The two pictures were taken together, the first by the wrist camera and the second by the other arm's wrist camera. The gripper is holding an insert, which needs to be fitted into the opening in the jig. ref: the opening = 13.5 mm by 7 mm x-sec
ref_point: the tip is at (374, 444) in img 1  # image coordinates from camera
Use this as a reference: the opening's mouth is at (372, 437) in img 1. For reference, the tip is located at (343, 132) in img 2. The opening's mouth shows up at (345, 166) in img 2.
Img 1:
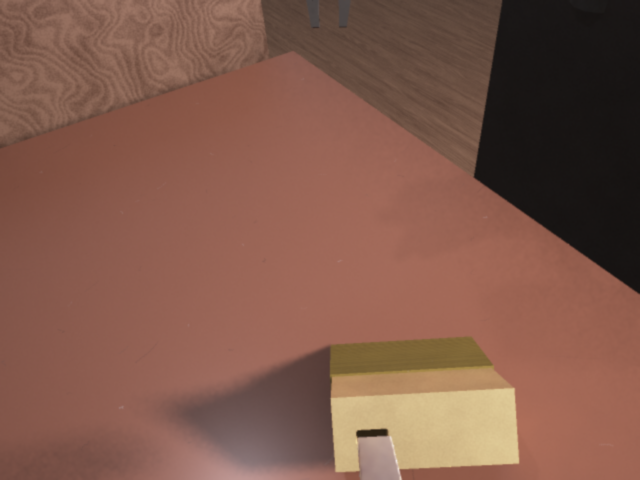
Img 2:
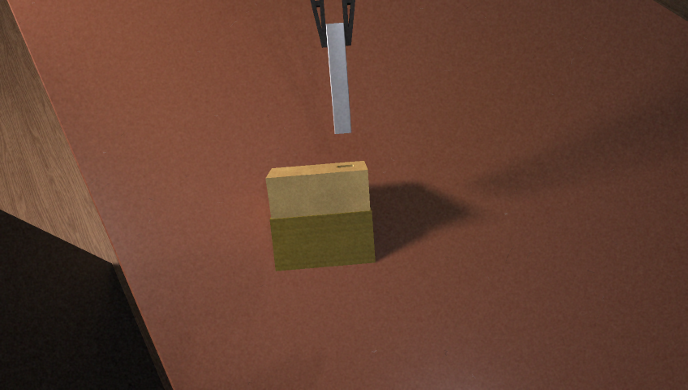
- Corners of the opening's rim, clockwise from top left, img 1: (355, 430), (388, 428), (389, 444), (356, 446)
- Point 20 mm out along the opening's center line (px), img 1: (375, 458)
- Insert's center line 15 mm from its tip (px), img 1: (377, 463)
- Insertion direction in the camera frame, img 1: [0.04, -0.01, 1.00]
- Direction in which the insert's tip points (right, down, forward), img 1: [0.04, -0.01, 1.00]
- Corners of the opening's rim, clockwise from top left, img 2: (336, 165), (353, 164), (353, 166), (336, 167)
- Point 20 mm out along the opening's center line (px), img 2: (343, 140)
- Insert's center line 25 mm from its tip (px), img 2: (340, 98)
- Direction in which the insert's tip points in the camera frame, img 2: [0.08, 0.95, 0.30]
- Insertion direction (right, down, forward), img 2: [0.08, 0.95, 0.30]
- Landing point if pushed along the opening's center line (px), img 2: (345, 168)
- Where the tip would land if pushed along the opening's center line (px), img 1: (370, 418)
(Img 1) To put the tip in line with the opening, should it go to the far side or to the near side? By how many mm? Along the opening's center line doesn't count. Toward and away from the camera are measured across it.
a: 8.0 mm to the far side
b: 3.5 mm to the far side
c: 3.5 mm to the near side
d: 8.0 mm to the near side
a
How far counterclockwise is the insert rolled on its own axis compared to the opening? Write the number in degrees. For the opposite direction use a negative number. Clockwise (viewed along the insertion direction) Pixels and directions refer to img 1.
0
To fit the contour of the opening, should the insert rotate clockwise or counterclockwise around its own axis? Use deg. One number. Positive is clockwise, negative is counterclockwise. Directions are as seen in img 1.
0
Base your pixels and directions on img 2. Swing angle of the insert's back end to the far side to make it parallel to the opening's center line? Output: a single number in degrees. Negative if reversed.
0
